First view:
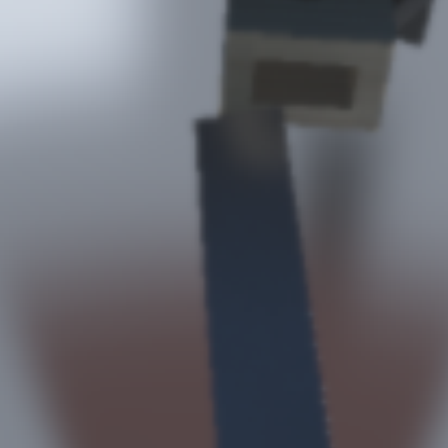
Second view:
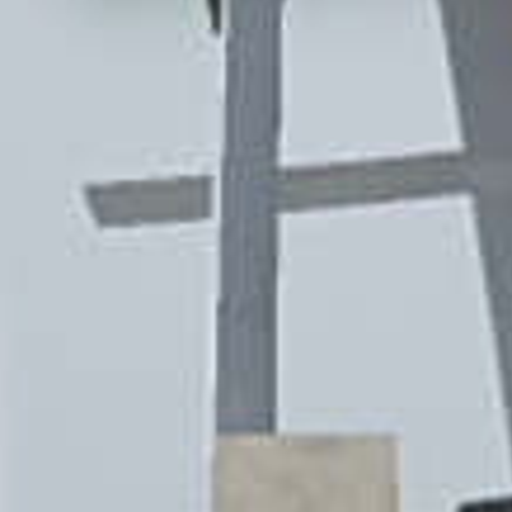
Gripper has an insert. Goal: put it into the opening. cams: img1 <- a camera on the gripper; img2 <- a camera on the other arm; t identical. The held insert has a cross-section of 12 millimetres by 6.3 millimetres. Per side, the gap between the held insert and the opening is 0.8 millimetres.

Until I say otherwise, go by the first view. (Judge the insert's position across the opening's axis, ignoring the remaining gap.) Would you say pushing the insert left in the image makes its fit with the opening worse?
Yes
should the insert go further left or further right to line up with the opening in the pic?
further right
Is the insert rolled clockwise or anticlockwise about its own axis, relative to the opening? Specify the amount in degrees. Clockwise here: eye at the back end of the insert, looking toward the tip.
anticlockwise, 10.6 degrees
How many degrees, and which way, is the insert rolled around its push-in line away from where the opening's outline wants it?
10.6° counterclockwise.
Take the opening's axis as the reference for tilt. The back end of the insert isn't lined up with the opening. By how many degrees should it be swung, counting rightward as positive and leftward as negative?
-6.3°
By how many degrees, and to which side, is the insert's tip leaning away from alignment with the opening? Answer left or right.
6.3 degrees, left
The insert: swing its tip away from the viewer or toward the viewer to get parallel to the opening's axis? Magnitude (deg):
away, 0.1 degrees
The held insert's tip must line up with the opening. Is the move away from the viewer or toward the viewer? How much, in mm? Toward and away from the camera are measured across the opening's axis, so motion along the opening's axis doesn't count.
toward, 7.2 mm
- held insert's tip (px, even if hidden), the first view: (240, 125)
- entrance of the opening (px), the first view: (304, 84)
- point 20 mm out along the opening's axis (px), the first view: (304, 200)
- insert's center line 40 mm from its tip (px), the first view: (267, 379)
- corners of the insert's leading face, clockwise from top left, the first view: (199, 117), (277, 107), (281, 132), (204, 142)
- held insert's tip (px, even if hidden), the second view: (239, 463)
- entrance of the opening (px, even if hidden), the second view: (309, 456)
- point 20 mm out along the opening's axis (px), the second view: (310, 266)
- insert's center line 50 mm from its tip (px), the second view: (250, 26)
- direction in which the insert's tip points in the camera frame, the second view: [0.00, 0.88, -0.47]
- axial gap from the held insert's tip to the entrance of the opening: 0.8 mm
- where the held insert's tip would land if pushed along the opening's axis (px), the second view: (238, 470)
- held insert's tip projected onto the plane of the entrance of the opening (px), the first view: (241, 121)
